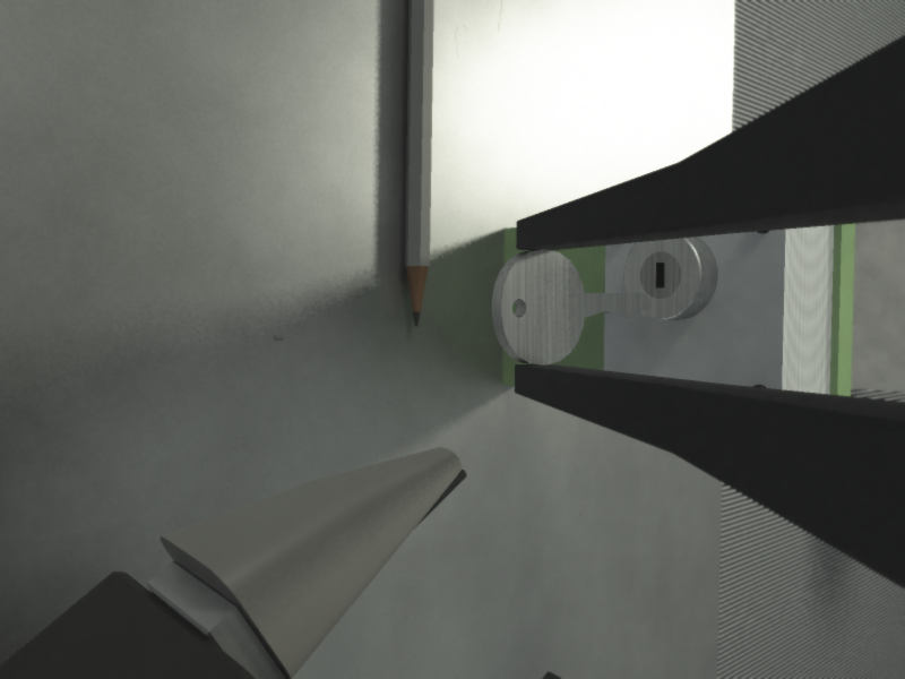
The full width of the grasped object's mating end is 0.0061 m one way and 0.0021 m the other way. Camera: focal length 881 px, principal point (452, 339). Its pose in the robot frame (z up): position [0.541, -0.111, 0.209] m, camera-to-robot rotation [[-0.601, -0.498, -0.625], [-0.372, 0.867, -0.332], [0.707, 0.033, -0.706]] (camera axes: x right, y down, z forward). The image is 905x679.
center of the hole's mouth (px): (660, 275)
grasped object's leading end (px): (647, 304)
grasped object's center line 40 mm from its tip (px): (529, 307)
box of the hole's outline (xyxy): [655, 262, 664, 287]
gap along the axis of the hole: 0.88 cm
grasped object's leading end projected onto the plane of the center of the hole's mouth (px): (666, 305)
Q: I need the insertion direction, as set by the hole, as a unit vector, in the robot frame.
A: [-0.86, -0.52, 0.00]
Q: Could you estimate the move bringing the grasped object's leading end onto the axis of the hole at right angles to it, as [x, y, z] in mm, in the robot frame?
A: [3.9, -6.6, -1.9]
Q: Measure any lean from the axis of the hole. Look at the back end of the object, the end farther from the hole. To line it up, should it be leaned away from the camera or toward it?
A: Toward it
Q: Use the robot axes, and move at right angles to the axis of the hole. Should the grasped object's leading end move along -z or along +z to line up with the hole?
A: -z
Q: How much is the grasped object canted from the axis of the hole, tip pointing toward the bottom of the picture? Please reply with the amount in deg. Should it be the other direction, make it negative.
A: -2
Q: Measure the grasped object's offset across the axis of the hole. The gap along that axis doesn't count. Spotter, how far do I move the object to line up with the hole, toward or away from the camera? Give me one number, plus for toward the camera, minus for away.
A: -2.2 mm
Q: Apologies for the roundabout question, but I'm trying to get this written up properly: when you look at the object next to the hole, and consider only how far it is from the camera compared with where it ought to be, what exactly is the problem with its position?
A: It's too close to the camera
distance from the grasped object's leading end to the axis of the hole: 0.79 cm
